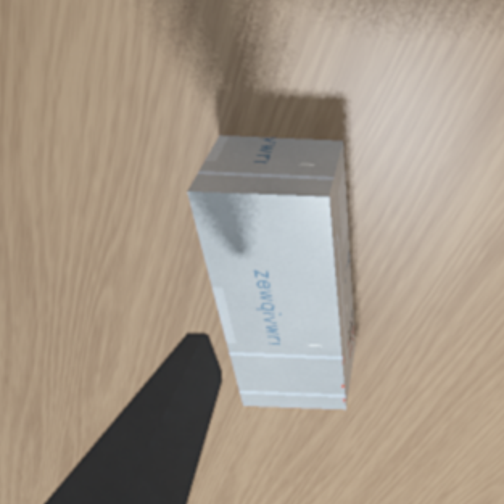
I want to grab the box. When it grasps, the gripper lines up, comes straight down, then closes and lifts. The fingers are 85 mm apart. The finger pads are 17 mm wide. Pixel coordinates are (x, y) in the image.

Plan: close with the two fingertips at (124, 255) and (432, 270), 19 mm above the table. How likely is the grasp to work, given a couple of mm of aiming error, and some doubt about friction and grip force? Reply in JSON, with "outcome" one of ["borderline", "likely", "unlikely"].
{"outcome": "likely"}
